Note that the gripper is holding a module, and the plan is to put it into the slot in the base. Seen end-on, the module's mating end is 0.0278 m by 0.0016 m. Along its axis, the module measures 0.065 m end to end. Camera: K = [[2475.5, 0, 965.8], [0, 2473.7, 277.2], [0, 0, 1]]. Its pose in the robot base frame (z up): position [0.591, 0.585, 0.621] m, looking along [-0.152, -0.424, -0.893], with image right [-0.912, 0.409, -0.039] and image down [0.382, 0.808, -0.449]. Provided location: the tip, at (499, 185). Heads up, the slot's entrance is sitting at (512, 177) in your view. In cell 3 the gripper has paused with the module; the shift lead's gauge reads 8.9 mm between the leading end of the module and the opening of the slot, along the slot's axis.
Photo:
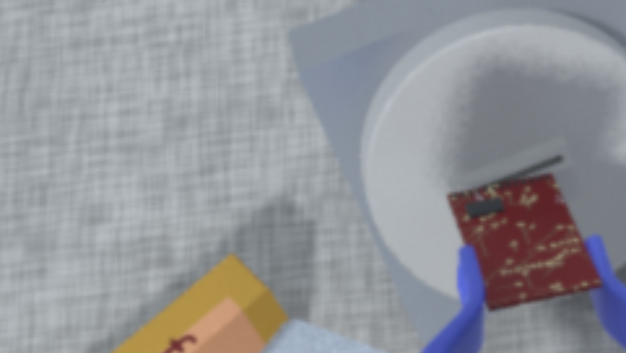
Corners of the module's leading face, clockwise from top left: (446, 193), (551, 171), (552, 177), (447, 199)
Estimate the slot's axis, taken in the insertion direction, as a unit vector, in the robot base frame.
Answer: [0.00, -0.83, -0.55]
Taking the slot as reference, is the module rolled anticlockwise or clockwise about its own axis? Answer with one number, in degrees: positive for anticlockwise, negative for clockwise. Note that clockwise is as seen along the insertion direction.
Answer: -11.4
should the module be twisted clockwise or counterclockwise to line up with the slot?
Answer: counterclockwise
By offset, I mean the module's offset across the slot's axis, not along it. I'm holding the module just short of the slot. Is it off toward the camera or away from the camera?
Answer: It's off toward the camera.
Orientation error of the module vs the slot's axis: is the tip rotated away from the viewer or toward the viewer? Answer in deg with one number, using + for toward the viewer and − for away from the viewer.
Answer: 1.4
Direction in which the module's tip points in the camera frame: [-0.33, -0.45, 0.83]
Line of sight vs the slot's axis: 25.1°
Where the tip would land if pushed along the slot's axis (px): (494, 172)
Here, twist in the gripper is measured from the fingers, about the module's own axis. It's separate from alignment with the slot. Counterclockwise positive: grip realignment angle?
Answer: -8.4°
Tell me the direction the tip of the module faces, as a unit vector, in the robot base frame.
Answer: [0.00, -0.85, -0.53]
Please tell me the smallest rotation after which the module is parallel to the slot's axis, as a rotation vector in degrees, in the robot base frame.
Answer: [1, 0, 0]
